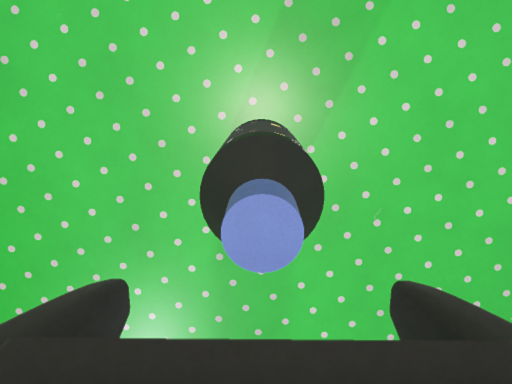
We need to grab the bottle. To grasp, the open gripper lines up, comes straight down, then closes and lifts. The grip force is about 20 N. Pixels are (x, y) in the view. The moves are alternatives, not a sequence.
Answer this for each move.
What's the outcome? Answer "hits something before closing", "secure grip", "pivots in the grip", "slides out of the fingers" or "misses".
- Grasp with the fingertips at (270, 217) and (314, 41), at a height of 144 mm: hits something before closing
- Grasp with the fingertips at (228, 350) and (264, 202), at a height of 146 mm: hits something before closing
